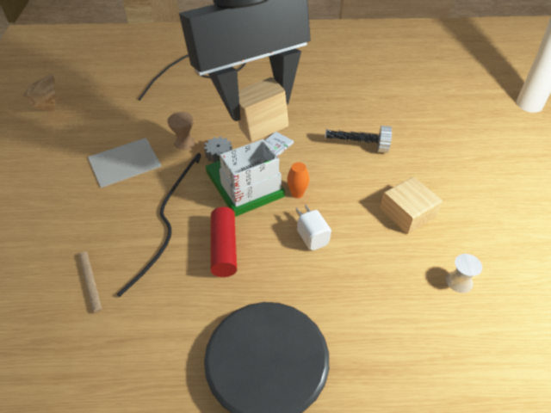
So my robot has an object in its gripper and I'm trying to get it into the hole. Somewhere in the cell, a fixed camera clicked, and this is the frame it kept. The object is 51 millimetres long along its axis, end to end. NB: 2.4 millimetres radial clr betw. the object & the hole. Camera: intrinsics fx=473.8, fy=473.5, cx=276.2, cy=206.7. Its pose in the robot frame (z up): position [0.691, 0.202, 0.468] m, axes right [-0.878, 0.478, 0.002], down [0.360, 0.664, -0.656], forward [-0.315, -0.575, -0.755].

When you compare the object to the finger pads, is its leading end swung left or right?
Right

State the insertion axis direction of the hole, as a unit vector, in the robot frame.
[0.00, 0.00, -1.00]

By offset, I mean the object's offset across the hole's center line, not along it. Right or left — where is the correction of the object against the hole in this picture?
Left

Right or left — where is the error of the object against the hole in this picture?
Right

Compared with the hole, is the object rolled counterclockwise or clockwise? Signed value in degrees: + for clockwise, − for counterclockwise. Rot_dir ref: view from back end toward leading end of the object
1

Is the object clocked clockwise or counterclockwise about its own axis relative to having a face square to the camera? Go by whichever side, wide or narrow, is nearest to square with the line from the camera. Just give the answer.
Counterclockwise

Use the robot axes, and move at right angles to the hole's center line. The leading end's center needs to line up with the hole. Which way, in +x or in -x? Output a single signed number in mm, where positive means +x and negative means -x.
22.6

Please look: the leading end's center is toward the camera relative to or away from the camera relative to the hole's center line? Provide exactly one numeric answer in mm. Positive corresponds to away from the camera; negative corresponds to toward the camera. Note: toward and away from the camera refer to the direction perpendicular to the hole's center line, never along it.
11.8

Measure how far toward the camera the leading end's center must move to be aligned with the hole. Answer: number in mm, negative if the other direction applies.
11.8

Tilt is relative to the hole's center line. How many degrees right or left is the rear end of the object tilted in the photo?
6° left.

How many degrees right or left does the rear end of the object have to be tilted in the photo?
6° right.

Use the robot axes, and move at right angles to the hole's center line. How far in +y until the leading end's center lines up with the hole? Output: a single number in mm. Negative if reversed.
2.3
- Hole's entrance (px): (249, 156)
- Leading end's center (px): (263, 126)
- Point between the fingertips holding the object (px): (260, 111)
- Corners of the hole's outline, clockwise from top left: (222, 154), (262, 140), (276, 158), (235, 173)
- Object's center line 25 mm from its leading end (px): (261, 110)
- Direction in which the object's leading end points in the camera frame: [0.11, 0.63, 0.77]
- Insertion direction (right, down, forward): [0.00, 0.66, 0.76]
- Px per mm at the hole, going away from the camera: 0.5
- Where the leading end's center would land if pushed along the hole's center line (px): (264, 149)
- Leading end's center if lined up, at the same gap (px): (247, 133)
